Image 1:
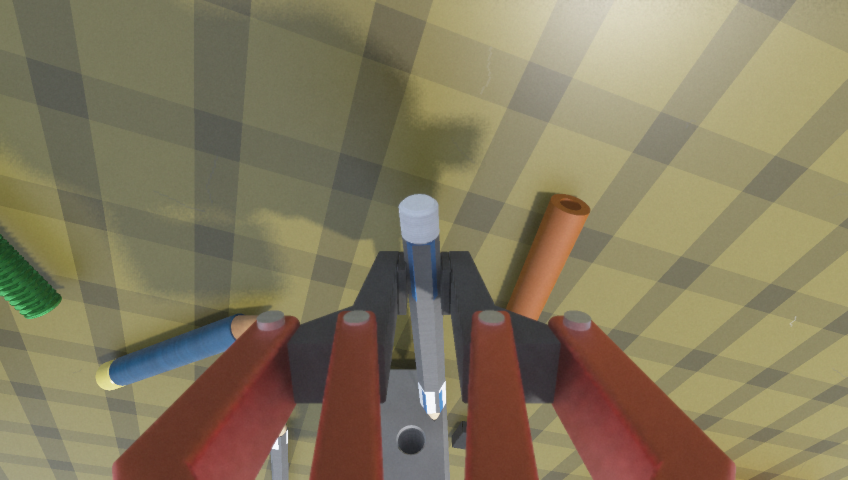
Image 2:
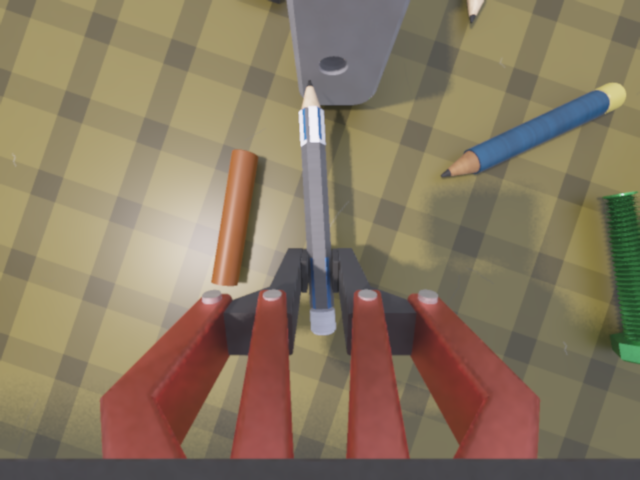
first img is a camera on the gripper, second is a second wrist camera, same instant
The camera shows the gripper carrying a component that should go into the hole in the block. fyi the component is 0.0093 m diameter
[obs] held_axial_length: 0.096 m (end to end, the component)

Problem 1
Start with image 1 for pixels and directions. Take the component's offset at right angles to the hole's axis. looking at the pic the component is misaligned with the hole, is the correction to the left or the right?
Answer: to the left

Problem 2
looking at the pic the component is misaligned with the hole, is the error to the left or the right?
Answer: to the right

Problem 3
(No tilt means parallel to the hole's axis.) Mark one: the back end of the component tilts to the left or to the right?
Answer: left

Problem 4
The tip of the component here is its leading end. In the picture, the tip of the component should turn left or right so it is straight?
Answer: left

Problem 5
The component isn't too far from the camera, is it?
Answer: Yes, it is.

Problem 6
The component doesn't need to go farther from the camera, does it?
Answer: No, it doesn't.

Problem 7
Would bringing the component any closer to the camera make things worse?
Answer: No
